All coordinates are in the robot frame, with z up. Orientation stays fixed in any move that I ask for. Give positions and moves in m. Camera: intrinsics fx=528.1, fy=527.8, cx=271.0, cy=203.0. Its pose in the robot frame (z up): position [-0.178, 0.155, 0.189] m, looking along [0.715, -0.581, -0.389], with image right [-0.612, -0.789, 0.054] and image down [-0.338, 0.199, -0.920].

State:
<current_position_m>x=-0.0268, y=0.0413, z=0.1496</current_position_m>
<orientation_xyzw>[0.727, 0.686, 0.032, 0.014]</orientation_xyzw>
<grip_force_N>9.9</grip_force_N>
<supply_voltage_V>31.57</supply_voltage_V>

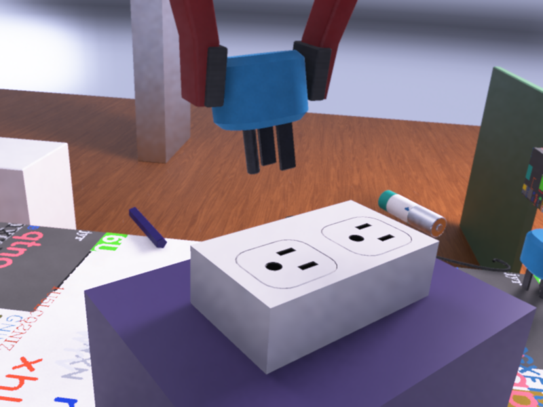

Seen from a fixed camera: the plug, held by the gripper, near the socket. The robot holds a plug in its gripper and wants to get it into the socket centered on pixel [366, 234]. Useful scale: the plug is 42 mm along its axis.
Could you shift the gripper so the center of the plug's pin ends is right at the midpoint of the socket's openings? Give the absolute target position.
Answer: x=-0.0447, y=0.0011, z=0.1195
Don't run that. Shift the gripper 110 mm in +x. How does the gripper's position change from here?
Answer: x=0.1100, y=0.0000, z=0.0000
